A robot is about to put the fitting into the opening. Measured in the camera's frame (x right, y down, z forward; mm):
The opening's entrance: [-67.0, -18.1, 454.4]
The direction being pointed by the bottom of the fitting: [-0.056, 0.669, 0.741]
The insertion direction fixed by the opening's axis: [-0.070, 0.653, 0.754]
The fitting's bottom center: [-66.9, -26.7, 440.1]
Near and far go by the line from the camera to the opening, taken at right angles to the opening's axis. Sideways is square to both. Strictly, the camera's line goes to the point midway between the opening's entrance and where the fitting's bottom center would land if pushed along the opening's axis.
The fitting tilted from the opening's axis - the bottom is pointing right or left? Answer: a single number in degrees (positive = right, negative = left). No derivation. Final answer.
1
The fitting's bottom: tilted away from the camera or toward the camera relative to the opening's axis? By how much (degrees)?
Toward, 1°
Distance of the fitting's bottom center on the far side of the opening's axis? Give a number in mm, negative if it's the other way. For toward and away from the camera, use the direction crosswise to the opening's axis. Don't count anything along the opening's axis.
-3
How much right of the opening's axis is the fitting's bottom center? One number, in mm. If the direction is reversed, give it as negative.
-1
